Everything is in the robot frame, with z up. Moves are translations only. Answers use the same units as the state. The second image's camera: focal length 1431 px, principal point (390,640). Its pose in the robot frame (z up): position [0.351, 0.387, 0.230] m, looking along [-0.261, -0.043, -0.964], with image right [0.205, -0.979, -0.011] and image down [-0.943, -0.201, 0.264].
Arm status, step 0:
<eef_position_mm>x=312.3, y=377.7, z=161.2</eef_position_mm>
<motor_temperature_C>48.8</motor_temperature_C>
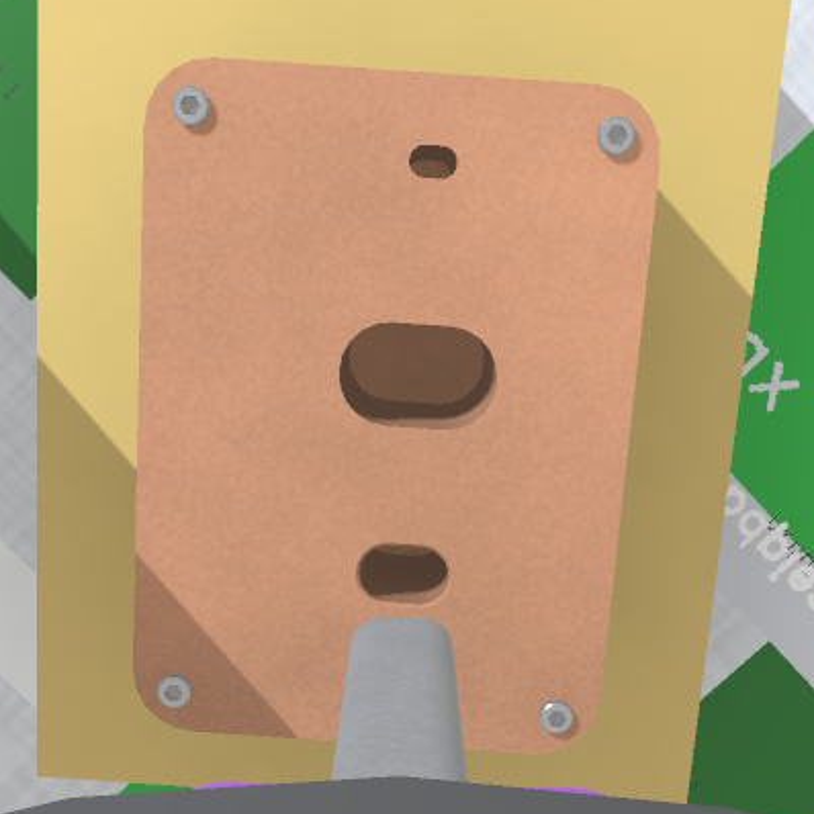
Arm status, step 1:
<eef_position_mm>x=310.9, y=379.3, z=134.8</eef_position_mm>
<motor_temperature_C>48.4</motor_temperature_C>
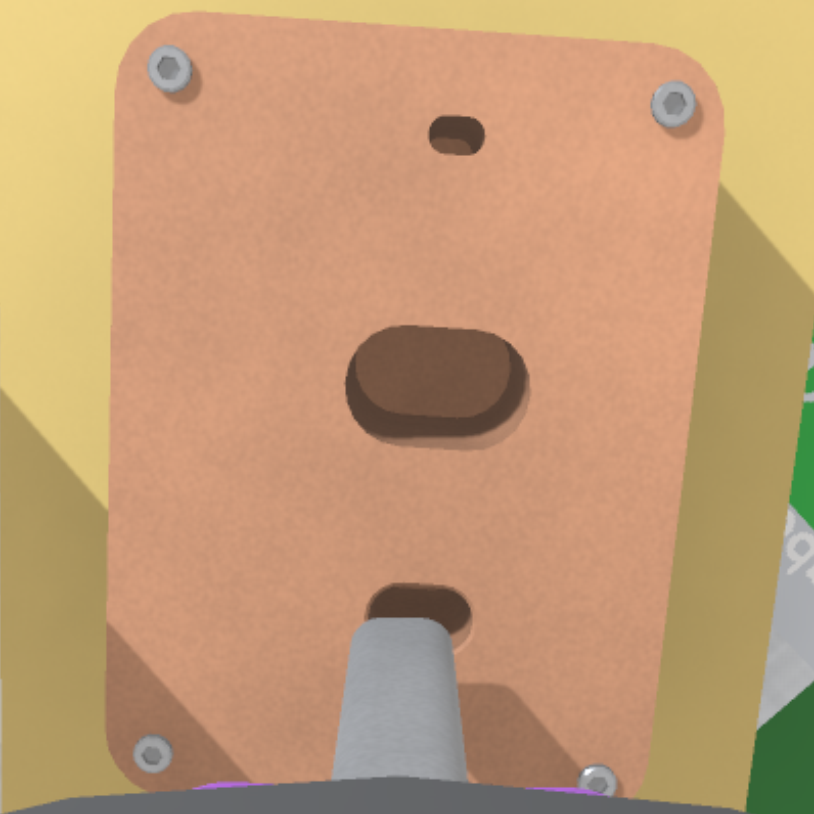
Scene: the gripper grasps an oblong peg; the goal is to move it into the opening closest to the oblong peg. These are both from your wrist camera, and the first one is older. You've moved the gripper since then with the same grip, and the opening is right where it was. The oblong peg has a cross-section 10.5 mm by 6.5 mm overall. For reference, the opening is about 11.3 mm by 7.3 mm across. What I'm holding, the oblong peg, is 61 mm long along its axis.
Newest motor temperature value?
48.4 C
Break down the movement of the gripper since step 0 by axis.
x=-1.4, y=1.6, z=-26.4
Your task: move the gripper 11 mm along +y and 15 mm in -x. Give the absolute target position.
x=295.9, y=390.3, z=134.8
